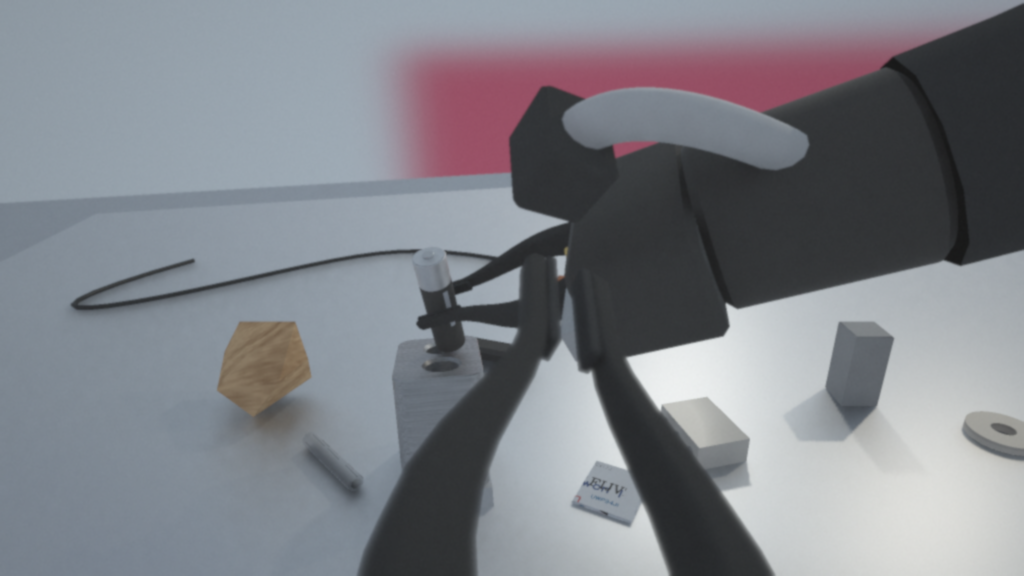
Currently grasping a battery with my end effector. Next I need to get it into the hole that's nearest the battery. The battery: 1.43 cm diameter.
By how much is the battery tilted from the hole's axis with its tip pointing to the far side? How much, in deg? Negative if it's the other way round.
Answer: 24
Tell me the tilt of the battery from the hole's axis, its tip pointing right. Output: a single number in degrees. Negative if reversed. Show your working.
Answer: Tip at (450, 342)
50 mm back along its center line: (428, 256)
If it were straight, that would be at (442, 236)
The difference has a component of 15.7 px left
At about 2.33 px/mm, that's 15.7 / 2.33 = 6.7 mm
Its back end leans asin(6.7 / 50) = 8° that way, so its tip points right
So: 8
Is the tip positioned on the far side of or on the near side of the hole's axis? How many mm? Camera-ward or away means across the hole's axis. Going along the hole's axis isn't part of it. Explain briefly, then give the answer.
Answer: Tip at (450, 342), hole at (441, 347)
Gap along the axis ≈ 2.9 mm
Pushed straight in, it lands at (451, 347)
Its miss has a component of 1.2 px to the near side
Scale that way ≈ 0.72 px/mm
Offset = 1.2 / 0.72 = 1.7 mm
So: 1.7 mm to the near side
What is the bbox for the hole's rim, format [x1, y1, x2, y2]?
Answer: [425, 342, 457, 353]
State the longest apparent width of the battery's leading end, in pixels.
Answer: 31
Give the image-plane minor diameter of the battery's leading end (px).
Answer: 21
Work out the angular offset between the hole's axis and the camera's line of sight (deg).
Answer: 70
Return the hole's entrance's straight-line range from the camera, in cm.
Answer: 27.3 cm
